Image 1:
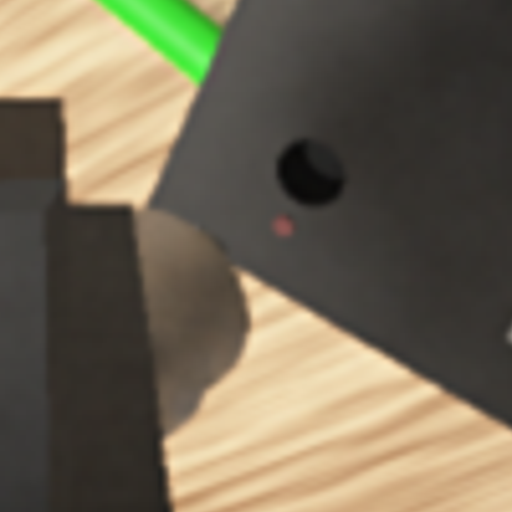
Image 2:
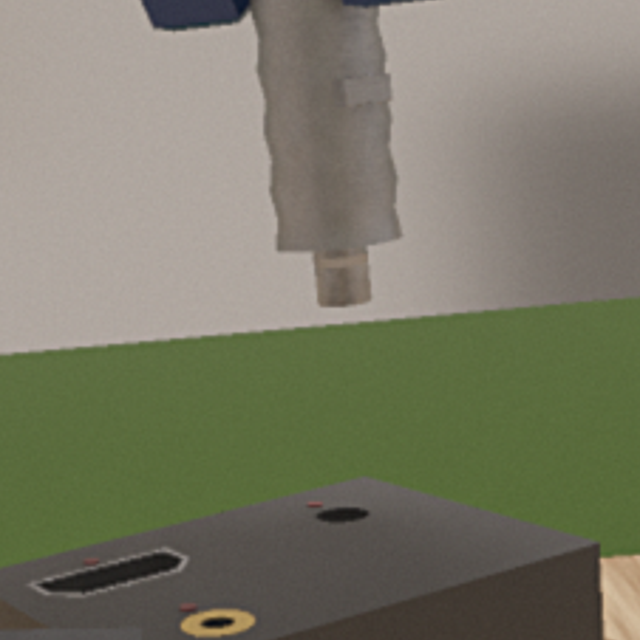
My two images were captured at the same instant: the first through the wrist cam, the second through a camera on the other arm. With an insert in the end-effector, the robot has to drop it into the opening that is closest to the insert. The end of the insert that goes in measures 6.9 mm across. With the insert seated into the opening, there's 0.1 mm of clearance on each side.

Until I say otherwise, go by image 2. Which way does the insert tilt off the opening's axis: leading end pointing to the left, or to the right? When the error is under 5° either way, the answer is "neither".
neither

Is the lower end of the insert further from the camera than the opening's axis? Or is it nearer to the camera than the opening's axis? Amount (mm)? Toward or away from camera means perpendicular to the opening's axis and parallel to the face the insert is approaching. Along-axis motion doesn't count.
nearer, 2.5 mm
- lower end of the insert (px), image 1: (195, 261)
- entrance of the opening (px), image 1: (310, 173)
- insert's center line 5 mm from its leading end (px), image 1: (168, 288)
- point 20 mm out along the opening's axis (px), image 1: (228, 255)
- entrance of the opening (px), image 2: (342, 514)
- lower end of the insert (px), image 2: (345, 303)
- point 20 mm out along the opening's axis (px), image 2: (330, 368)
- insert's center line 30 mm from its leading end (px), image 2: (321, 66)
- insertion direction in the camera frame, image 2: [0.10, 0.98, 0.19]
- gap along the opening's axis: 28.8 mm
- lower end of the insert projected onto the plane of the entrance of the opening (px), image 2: (361, 518)
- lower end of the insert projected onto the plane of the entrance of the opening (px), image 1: (318, 142)

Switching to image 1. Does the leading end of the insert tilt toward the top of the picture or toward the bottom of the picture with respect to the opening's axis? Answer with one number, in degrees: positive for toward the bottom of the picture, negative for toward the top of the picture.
-2
